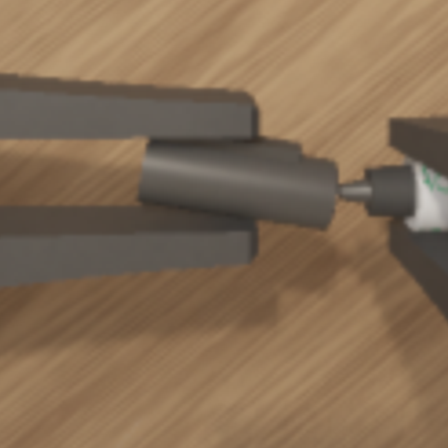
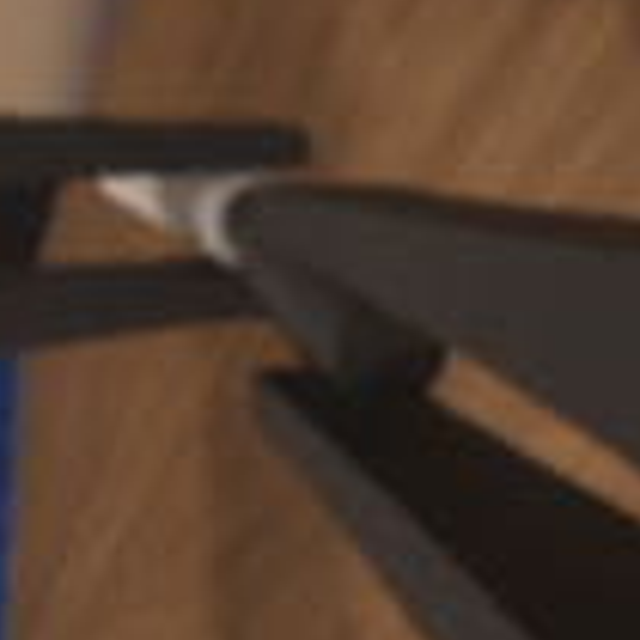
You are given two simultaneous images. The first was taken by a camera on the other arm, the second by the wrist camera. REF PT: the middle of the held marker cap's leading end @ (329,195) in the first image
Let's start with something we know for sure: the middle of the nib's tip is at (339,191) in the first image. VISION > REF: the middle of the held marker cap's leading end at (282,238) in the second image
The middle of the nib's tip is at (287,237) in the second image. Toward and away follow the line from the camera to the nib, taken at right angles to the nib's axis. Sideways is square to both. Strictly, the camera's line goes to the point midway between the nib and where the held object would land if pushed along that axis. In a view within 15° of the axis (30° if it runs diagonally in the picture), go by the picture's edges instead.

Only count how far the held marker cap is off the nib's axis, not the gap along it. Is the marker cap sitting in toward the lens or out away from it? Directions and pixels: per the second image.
in
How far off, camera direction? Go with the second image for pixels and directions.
2 mm too close to the camera.
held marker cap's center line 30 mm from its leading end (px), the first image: (180,171)
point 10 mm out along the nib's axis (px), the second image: (313,249)
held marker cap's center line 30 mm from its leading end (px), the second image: (367,324)
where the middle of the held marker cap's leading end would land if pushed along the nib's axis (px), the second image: (276,235)
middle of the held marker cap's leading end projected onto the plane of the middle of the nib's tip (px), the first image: (340,195)
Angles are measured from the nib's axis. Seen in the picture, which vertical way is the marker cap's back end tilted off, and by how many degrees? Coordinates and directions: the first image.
Up, 9.3°
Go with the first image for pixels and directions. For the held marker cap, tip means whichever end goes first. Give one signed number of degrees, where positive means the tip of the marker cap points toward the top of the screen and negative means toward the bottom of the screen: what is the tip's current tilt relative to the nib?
-9.3
